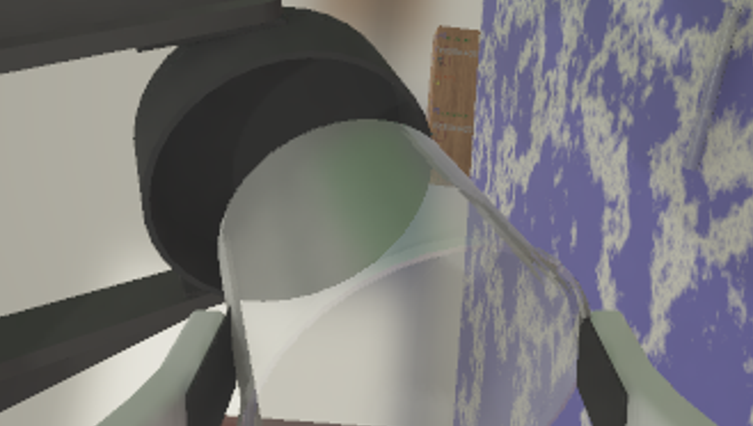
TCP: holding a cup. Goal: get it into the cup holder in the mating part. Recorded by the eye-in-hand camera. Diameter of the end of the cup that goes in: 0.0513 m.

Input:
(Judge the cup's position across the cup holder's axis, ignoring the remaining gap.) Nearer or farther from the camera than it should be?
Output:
farther

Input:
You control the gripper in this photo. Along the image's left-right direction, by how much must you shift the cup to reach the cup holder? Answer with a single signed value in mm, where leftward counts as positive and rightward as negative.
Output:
+5.2 mm
